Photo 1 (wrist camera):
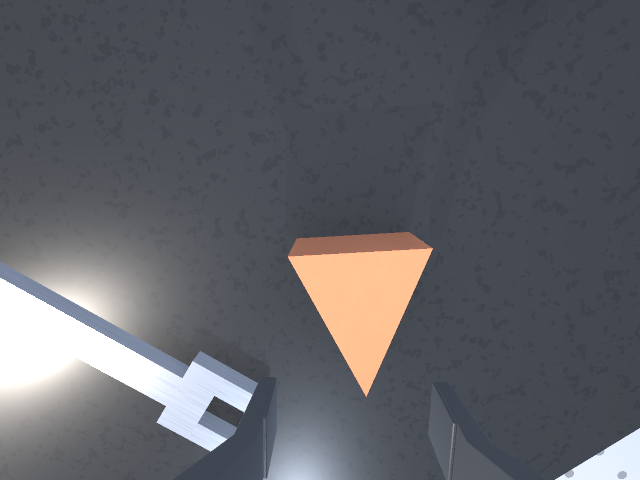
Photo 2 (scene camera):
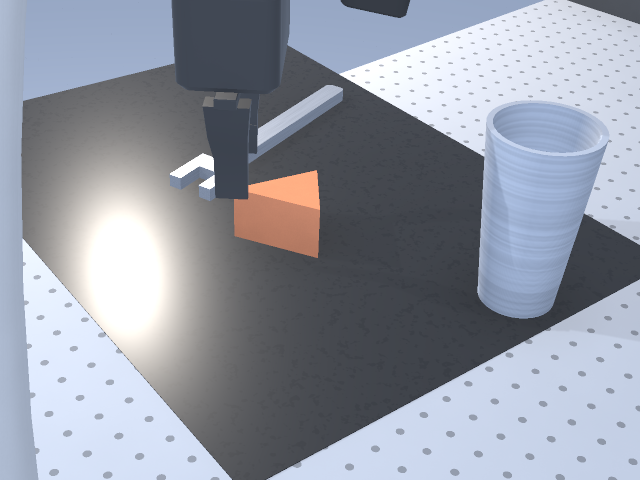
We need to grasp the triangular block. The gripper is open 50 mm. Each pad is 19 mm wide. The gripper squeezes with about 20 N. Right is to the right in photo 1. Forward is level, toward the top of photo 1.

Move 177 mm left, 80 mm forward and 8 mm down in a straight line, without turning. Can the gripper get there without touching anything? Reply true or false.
true
